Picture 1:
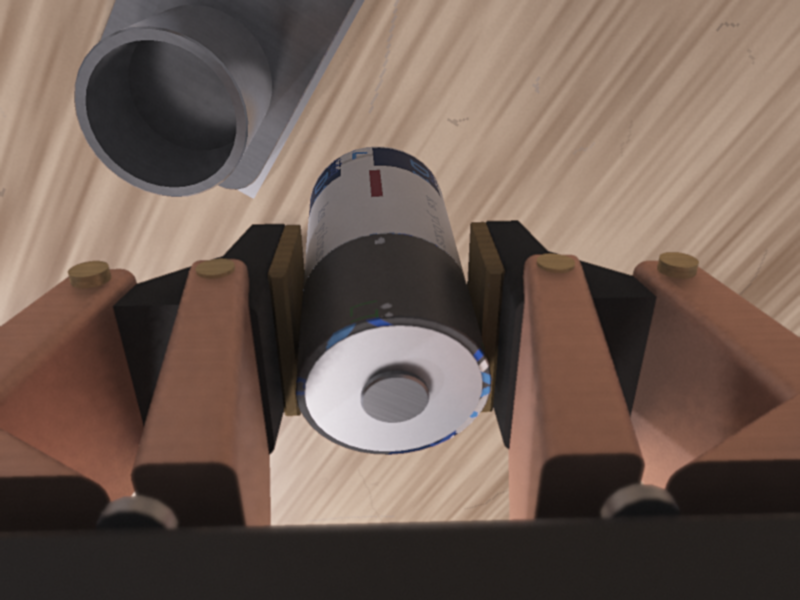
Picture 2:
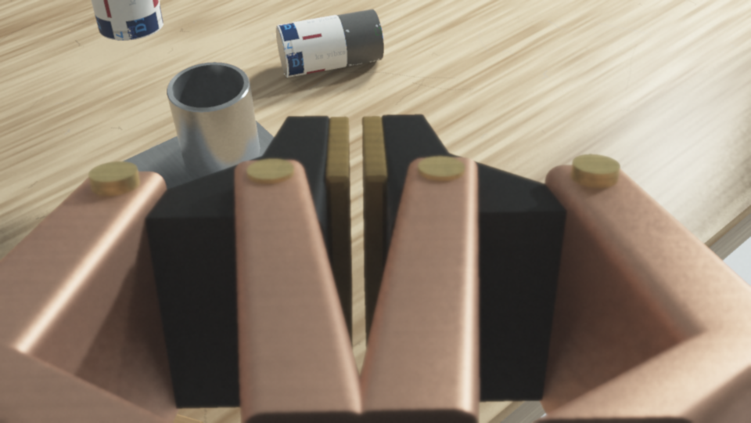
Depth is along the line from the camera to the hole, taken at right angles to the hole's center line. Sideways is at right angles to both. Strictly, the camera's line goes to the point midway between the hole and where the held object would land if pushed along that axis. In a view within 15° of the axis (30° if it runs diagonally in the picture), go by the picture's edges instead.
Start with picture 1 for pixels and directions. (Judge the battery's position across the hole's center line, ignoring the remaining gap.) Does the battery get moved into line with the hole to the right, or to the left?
left
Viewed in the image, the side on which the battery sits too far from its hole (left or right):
Right
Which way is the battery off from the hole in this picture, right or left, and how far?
Right, 43.7 mm
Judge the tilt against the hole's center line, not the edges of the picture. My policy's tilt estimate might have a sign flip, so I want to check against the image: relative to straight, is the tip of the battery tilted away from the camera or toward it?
The tip is tilted toward the camera.
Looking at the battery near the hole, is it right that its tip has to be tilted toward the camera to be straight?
No
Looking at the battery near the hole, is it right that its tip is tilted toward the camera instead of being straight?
Yes
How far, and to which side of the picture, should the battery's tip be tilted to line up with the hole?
5° to the right
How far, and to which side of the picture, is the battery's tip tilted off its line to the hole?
5° to the left
